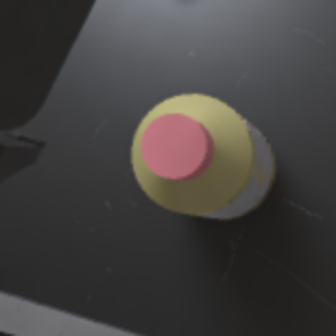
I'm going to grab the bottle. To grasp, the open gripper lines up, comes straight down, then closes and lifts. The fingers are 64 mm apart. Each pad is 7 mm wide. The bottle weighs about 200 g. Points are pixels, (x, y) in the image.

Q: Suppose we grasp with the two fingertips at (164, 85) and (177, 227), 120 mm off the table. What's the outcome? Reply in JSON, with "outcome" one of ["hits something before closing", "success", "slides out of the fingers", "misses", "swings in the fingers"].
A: {"outcome": "success"}
